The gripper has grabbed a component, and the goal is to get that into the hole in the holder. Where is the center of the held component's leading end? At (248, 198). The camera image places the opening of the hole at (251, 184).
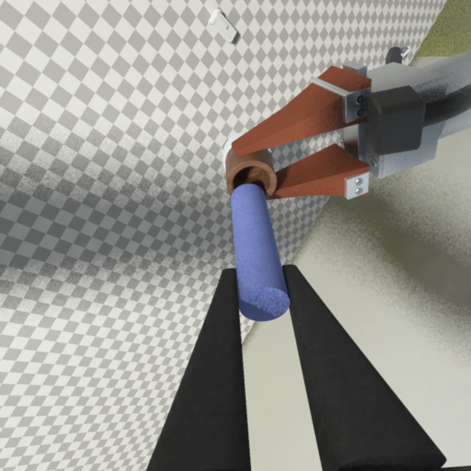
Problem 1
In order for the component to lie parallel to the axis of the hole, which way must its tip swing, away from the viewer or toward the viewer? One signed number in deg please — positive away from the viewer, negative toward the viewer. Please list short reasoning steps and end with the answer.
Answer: Tip at (248, 198)
50 mm back along its center line: (255, 245)
If it were straight, that would be at (255, 248)
The difference has a component of 2.6 px toward the viewer
At about 1.33 px/mm, that's 2.6 / 1.33 = 2.0 mm
Its back end leans asin(2.0 / 50) = 2° that way, so its tip points away from the viewer
Answer: -2

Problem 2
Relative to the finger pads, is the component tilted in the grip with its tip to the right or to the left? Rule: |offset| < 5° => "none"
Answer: none

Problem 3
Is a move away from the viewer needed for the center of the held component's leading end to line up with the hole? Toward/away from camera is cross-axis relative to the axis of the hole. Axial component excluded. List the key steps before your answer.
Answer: Tip at (248, 198), hole at (251, 184)
Gap along the axis ≈ 0.6 mm
Pushed straight in, it lands at (248, 198)
Its miss has a component of 13.5 px away from the viewer
Scale that way ≈ 1.28 px/mm
Offset = 13.5 / 1.28 = 10.5 mm
Answer: no

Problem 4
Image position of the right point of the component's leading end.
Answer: (265, 196)

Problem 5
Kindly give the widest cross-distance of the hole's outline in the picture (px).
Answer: 37 px

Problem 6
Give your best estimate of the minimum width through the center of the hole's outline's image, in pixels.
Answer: 32 px

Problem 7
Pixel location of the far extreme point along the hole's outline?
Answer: (254, 199)

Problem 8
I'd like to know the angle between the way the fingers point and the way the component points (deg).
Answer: 0°

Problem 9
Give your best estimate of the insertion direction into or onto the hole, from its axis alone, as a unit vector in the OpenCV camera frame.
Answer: [-0.05, -0.64, 0.77]

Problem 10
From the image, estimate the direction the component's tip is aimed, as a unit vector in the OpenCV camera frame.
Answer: [-0.05, -0.61, 0.79]

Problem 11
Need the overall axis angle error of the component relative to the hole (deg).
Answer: 2°

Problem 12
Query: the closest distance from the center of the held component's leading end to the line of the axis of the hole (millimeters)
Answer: 11.3 mm
